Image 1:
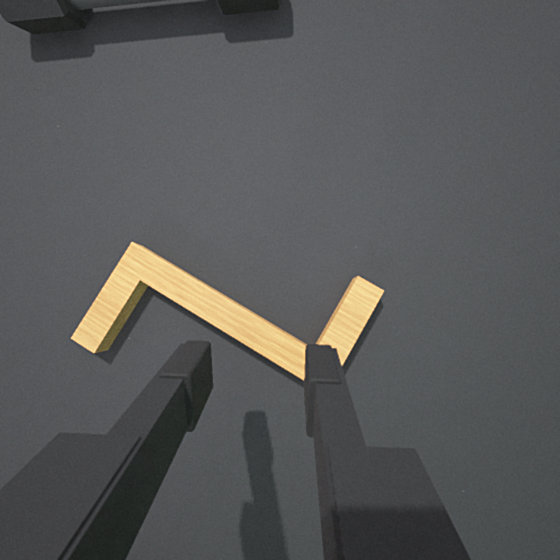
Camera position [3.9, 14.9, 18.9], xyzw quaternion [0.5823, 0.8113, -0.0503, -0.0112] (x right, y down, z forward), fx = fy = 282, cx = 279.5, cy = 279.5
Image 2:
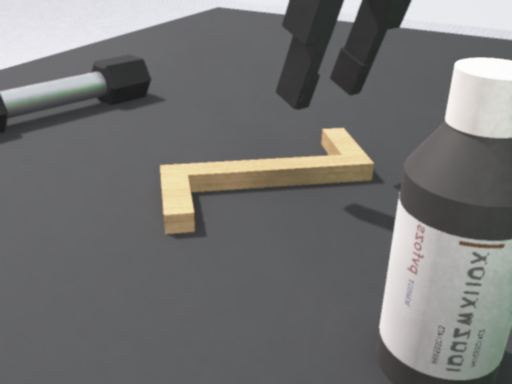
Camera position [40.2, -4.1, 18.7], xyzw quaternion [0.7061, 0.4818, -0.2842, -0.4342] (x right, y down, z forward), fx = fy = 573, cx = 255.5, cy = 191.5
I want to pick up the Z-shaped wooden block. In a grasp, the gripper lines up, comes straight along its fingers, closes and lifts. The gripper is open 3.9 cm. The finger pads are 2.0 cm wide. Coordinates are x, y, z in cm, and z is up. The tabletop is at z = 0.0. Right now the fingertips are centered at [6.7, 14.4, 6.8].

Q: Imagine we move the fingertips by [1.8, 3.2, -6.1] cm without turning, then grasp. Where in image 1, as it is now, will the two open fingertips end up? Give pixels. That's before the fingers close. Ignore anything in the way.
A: [276, 390] and [339, 392]

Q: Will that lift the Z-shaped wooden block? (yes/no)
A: no
